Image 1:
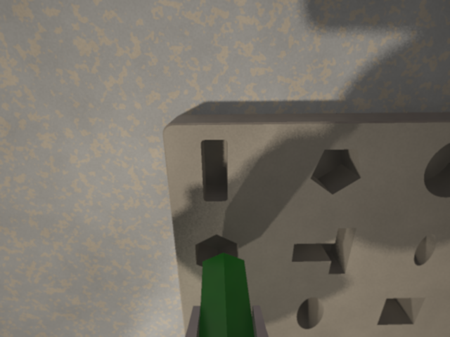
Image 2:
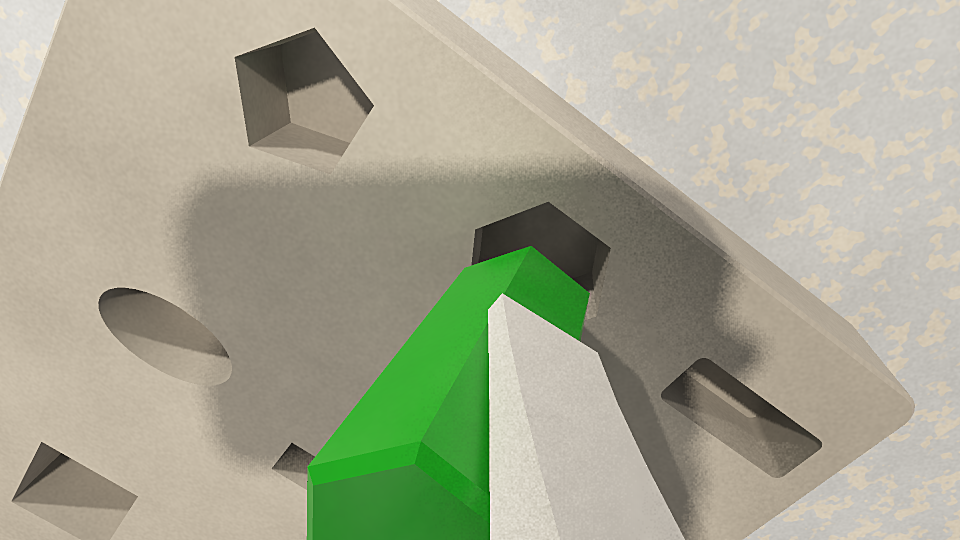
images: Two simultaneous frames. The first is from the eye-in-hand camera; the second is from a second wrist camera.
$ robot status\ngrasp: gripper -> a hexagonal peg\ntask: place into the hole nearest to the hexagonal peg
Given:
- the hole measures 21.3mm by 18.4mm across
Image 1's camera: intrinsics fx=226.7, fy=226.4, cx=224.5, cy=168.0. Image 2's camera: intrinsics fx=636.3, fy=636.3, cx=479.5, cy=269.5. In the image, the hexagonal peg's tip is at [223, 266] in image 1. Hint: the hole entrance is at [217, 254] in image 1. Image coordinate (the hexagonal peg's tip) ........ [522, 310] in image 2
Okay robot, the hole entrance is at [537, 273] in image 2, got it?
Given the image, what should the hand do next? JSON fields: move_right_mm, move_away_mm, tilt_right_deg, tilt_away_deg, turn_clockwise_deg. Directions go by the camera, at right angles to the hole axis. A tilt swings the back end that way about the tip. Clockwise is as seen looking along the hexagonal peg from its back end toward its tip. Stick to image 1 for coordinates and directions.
{"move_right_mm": -2.7, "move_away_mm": 0.0, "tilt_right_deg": -1, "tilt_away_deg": -9, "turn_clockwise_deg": 0}
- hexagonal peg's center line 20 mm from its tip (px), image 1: [225, 319]
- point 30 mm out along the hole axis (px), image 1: [215, 324]
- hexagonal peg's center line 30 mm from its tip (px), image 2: [458, 447]
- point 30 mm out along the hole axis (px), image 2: [526, 408]
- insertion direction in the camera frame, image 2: [0.11, -0.43, 0.90]
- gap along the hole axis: 6.7 mm
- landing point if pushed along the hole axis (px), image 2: [524, 287]
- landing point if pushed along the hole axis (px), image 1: [223, 254]
